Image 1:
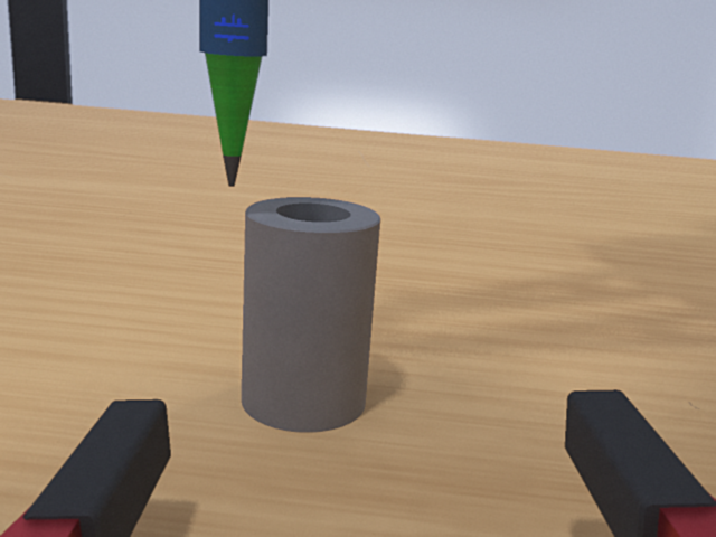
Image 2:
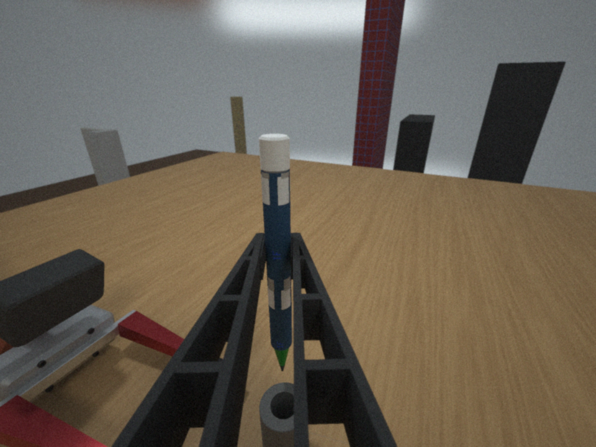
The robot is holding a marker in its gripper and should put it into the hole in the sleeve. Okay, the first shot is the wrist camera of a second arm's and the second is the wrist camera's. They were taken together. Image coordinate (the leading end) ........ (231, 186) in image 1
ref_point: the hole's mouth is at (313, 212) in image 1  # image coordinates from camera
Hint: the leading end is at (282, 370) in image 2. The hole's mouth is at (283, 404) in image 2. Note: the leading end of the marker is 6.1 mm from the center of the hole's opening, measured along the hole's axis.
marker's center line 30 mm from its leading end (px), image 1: (234, 30)
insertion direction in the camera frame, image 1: [-0.07, 0.95, 0.32]
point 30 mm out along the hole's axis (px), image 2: (282, 370)
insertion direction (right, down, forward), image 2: [0.00, 0.90, 0.43]
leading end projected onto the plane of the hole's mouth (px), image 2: (282, 376)
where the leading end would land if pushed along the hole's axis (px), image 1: (231, 215)

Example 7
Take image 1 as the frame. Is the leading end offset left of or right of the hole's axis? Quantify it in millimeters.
left, 17.2 mm

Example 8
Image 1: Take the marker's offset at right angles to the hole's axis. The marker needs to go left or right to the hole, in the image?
Right

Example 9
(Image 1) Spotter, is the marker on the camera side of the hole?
Yes

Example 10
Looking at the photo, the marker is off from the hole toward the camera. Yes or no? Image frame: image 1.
Yes

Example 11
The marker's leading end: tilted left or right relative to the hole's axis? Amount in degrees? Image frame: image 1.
0.0°

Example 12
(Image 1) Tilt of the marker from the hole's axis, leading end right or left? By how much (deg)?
0.0°

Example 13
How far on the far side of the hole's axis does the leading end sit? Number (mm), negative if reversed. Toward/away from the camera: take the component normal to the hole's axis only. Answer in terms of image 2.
18.1

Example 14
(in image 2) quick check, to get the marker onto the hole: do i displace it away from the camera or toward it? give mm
toward the camera, 18.1 mm
